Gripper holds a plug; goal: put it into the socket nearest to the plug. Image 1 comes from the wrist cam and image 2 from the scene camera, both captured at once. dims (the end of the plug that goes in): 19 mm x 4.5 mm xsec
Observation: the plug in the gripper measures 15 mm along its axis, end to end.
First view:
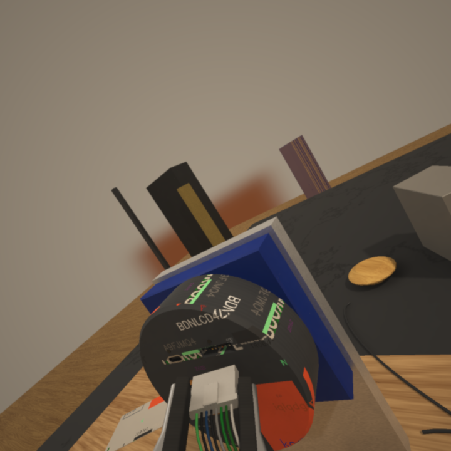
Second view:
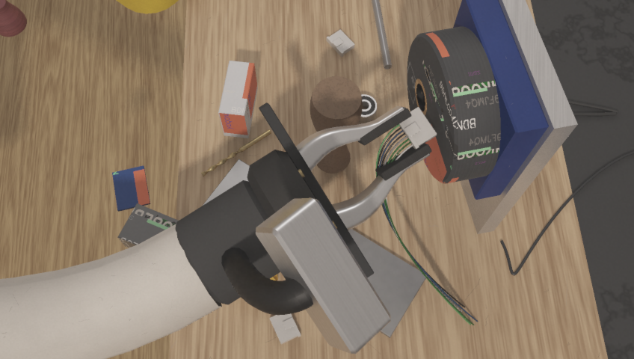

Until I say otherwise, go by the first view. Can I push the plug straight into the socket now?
No. Tilt the plug's back end 20° left and 8° farther from the camera, pivoting on its leading end. Roll it 12° counterclockwise, as seen from its back end. Shift the plug 4 mm left and 4 mm closer to the camera. Then push it straight in.
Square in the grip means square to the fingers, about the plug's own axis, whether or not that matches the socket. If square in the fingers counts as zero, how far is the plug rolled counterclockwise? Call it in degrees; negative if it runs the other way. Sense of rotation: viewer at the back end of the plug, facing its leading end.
22
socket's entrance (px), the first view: (215, 350)
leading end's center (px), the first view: (215, 373)
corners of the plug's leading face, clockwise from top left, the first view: (193, 376), (234, 364), (238, 371), (197, 383)
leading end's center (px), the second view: (427, 121)
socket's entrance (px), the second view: (440, 115)
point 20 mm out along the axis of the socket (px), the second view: (406, 121)
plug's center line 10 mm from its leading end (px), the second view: (412, 130)
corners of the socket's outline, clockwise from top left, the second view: (436, 98), (446, 128), (444, 132), (435, 102)
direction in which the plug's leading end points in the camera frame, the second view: [0.85, -0.53, 0.02]
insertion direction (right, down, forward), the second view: [0.98, -0.18, 0.09]
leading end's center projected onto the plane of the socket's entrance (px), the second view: (438, 119)
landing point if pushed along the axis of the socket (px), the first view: (221, 361)
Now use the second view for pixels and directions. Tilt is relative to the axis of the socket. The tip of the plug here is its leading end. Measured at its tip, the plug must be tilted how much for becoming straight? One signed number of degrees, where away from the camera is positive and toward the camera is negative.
+3°
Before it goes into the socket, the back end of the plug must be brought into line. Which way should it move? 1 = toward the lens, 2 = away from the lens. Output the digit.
1
